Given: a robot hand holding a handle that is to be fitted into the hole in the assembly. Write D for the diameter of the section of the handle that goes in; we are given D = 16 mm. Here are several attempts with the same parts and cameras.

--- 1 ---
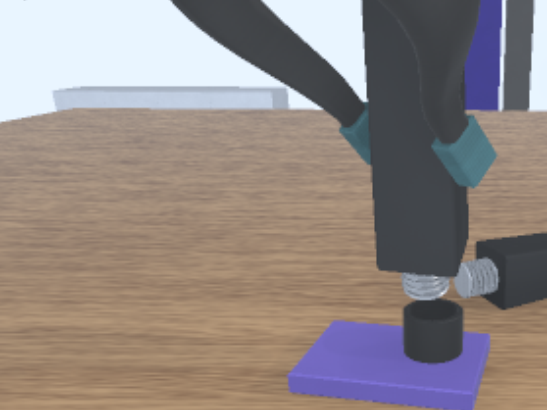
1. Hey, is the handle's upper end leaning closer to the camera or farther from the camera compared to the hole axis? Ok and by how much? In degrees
15 degrees closer
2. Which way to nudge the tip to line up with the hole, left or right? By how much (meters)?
0.002 m right

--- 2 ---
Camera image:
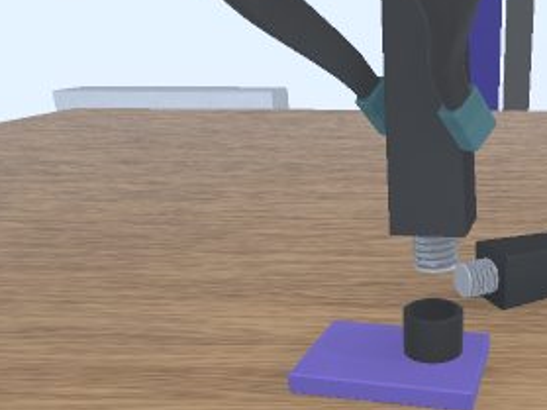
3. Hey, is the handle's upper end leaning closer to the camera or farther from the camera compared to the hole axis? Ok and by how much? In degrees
0 degrees
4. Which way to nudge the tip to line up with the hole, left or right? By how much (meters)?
0.001 m left

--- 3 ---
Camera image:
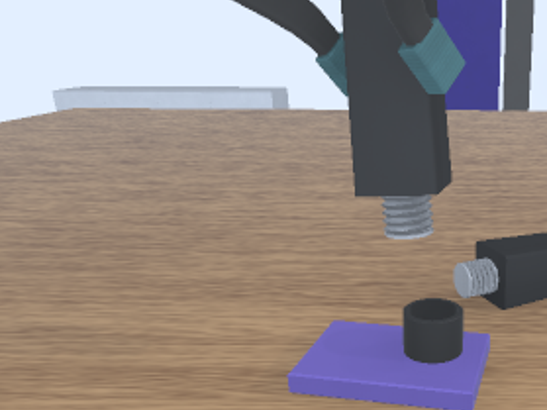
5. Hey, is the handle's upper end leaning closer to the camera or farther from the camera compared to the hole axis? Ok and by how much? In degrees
4 degrees farther
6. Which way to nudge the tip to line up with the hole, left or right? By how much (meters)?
0.007 m right

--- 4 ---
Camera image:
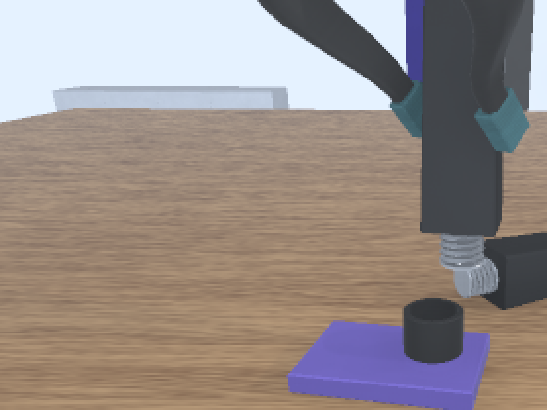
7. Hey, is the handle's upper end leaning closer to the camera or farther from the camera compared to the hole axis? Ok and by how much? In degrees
0 degrees
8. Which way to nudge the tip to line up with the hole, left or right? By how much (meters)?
0.010 m left

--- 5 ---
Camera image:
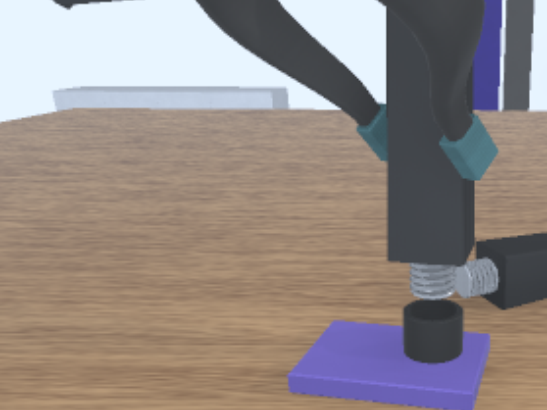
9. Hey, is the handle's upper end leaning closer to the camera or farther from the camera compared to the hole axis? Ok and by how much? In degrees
0 degrees
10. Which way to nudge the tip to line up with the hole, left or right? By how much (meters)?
0.000 m

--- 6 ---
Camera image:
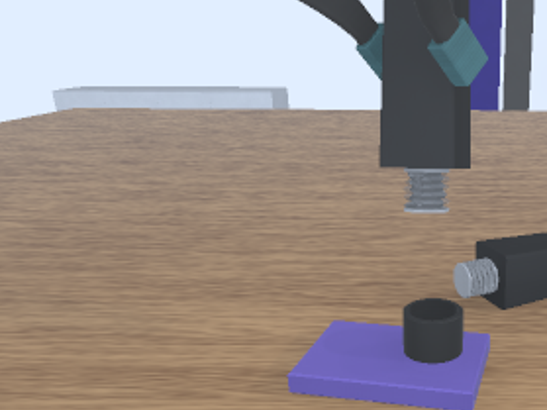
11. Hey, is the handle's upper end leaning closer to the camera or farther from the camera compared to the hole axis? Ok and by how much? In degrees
11 degrees farther
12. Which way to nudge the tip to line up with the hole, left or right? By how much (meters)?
0.002 m right

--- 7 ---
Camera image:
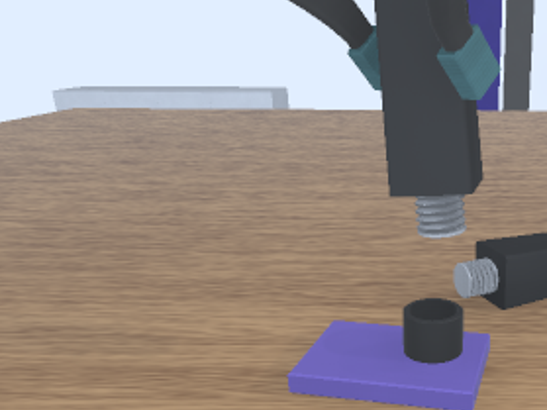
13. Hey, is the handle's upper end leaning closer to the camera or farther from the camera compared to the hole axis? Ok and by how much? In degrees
2 degrees farther
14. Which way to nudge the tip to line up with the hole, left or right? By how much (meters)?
0.003 m left

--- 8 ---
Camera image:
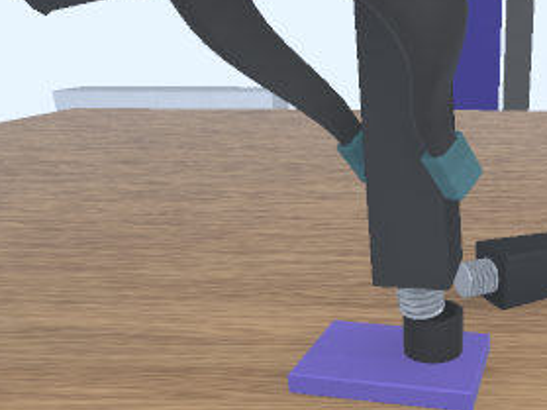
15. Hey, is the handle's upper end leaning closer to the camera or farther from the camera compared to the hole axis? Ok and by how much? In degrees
6 degrees closer
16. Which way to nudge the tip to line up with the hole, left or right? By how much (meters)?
0.004 m right
